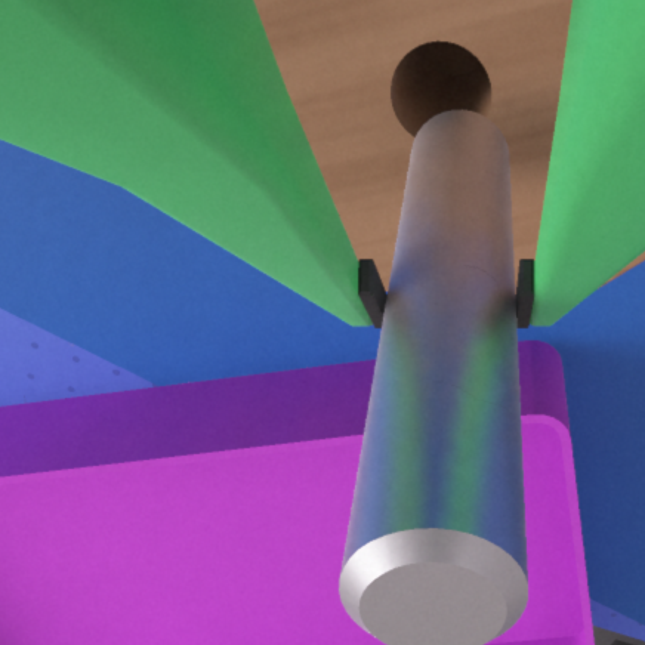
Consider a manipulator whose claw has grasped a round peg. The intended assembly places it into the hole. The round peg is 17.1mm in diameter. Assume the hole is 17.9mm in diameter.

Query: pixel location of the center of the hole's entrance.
(441, 95)
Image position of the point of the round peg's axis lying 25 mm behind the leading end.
(456, 219)
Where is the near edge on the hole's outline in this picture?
(447, 41)
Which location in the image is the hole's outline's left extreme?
(390, 87)
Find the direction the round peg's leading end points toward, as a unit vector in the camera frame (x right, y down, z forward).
[0.00, -0.65, 0.76]
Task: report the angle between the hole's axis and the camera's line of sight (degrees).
16.0
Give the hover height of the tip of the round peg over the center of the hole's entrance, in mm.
6.6
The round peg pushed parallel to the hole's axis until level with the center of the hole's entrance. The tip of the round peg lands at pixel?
(461, 142)
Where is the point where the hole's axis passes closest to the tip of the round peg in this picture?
(439, 106)
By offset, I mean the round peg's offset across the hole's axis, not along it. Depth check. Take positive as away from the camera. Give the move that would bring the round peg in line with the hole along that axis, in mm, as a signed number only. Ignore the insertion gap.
-7.5
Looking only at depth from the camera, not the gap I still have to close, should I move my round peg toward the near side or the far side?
Toward the near side.
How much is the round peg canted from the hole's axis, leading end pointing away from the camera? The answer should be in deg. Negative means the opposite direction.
-3.2
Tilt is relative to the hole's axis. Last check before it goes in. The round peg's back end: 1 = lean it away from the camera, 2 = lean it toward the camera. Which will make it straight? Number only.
2
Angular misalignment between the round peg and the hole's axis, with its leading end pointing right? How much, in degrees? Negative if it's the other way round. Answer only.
-0.8
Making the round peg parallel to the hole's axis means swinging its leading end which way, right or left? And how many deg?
0.8 deg right
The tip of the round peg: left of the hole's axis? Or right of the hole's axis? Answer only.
right
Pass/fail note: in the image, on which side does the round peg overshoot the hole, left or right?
Right
